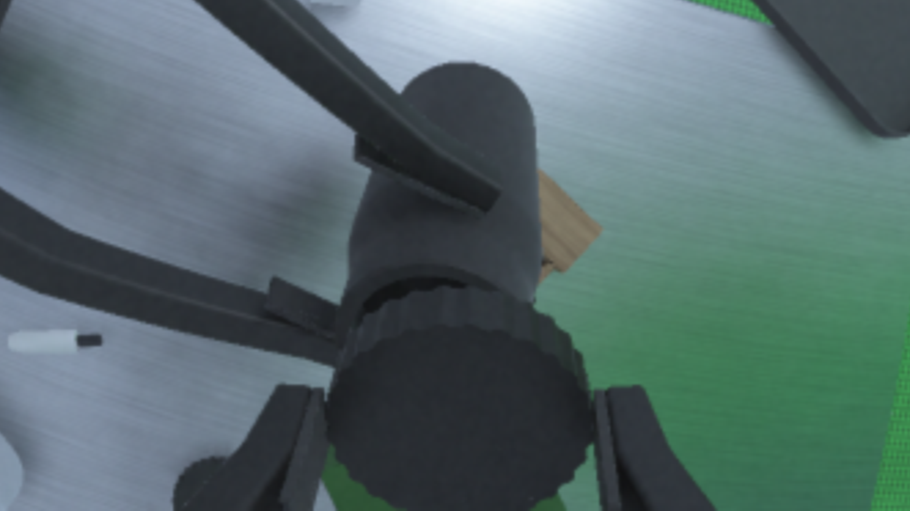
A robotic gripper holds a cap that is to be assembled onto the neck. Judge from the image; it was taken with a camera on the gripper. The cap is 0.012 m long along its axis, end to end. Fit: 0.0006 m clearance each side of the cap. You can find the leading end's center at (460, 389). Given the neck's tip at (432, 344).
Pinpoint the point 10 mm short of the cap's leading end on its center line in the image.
(459, 424)
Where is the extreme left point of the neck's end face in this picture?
(337, 330)
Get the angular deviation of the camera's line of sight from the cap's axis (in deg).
36
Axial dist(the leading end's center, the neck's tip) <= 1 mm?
No
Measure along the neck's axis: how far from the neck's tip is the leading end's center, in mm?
17.3 mm
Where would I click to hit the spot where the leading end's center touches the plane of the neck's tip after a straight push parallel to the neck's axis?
(465, 335)
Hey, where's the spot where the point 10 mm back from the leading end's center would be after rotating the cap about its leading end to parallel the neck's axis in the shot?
(457, 424)
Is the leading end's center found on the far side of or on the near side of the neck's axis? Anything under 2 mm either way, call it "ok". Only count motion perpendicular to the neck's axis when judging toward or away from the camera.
Near side
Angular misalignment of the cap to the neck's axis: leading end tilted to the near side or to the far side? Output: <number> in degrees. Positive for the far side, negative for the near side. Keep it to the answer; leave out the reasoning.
0
